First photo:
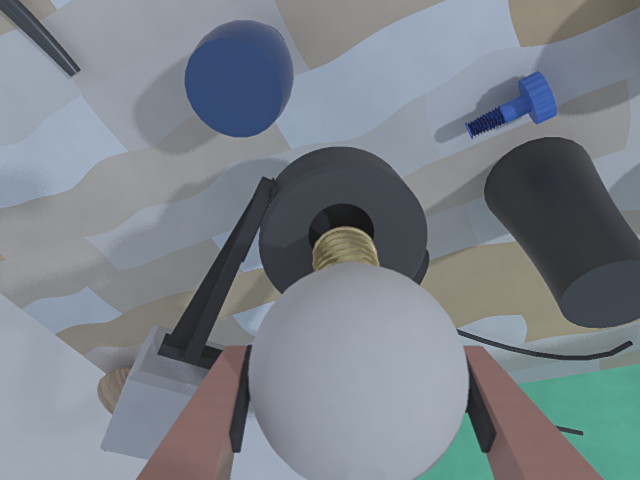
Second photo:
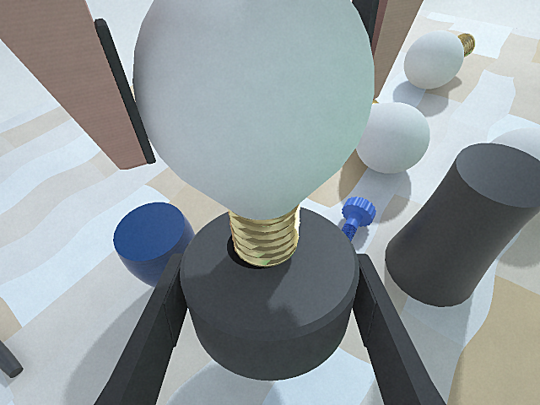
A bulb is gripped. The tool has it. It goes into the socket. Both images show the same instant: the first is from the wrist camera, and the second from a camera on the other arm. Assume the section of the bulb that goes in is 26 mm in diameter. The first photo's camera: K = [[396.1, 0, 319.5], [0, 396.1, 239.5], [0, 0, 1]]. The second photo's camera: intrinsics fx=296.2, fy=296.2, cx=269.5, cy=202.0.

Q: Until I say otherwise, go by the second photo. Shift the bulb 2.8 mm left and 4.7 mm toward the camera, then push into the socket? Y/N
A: No. That move goes the wrong way. Tilt the bulb's rear end 6° away from the camera, pivoting on its leading end. Shift the bulb 2.8 mm left and 4.7 mm away from the camera. Then guide it straight in.
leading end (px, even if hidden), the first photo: [344, 252]
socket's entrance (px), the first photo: [341, 234]
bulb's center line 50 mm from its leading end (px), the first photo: [353, 343]
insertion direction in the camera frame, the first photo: [-0.06, -0.44, 0.90]
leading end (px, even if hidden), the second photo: [266, 241]
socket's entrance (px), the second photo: [259, 243]
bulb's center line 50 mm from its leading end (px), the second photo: [258, 128]
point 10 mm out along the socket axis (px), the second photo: [258, 226]
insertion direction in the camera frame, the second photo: [0.02, 0.80, 0.60]
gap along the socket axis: 5.6 mm
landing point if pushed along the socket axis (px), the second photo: [266, 251]
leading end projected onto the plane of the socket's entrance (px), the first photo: [342, 246]
